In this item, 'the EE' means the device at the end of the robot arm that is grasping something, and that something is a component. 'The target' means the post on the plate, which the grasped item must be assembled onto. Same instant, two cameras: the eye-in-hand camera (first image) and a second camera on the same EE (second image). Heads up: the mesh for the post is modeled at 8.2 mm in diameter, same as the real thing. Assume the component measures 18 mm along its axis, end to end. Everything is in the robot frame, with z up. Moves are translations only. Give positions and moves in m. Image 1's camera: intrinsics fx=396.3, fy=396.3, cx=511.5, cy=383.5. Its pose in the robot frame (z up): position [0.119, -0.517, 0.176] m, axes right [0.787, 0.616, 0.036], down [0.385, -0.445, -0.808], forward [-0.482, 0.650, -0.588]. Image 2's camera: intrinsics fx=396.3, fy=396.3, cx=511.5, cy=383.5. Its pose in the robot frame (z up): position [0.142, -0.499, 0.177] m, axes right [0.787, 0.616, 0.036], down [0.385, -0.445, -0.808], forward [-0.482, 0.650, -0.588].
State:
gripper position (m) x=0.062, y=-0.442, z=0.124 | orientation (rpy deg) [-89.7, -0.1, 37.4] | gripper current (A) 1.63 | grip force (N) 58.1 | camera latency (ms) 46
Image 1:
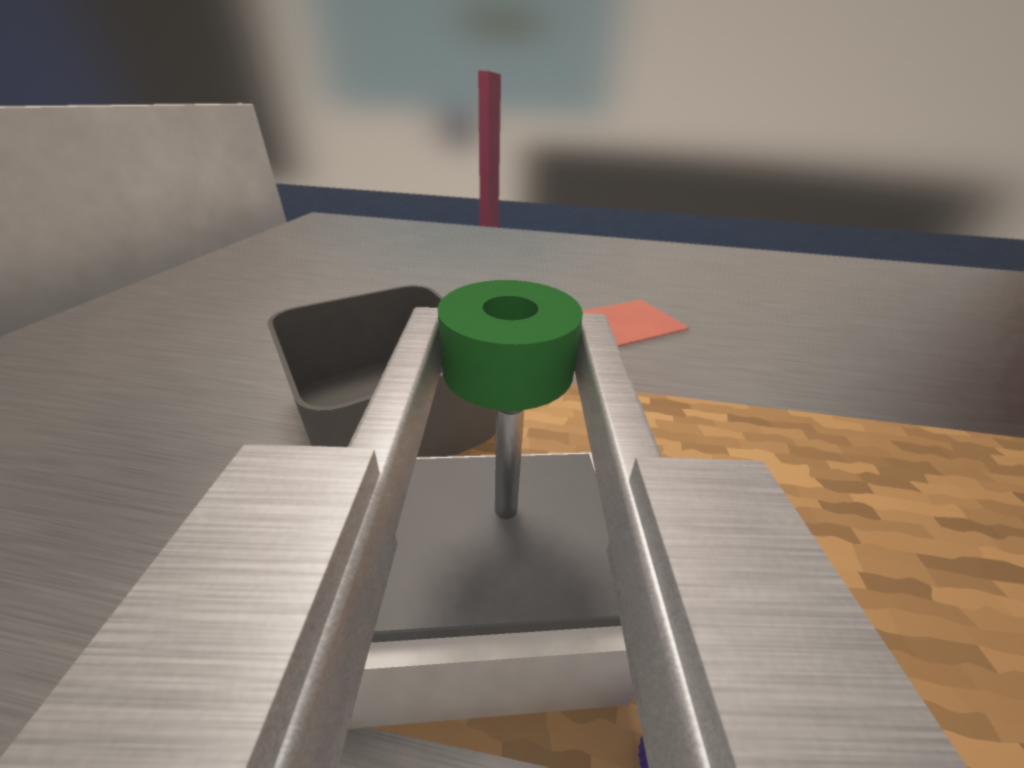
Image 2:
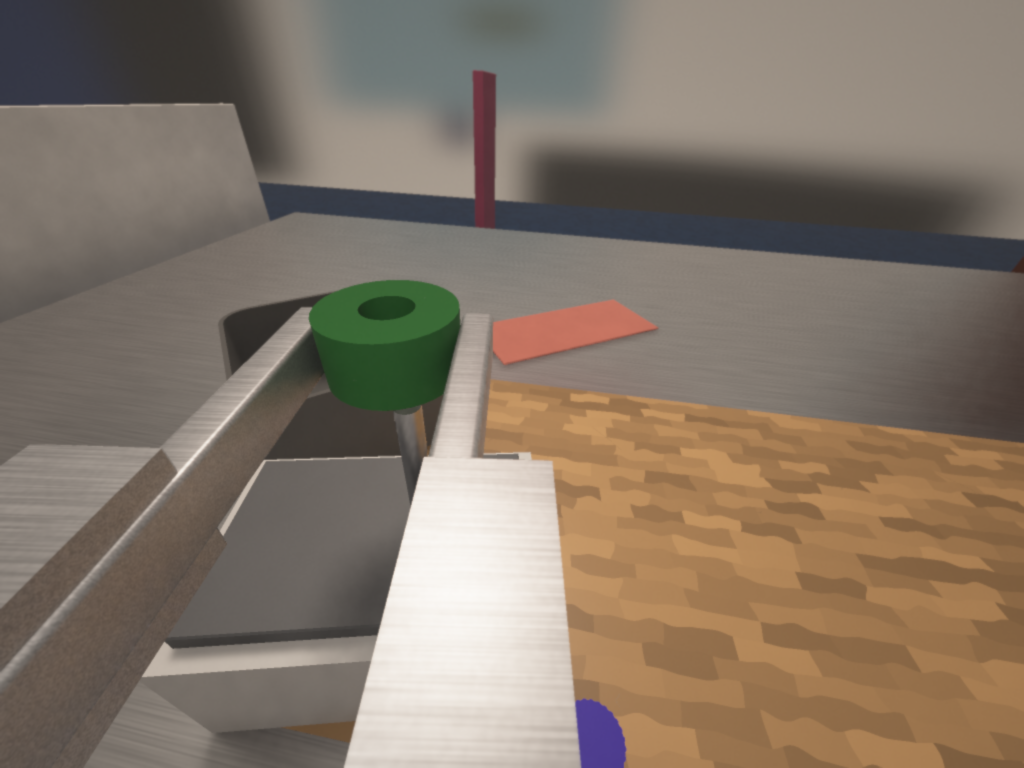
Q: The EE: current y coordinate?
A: -0.442
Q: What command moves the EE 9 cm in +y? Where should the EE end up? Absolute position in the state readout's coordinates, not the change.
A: x=0.062, y=-0.352, z=0.124
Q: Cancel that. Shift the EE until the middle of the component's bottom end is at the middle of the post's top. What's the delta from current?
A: x=0.001, y=0.001, z=-0.013
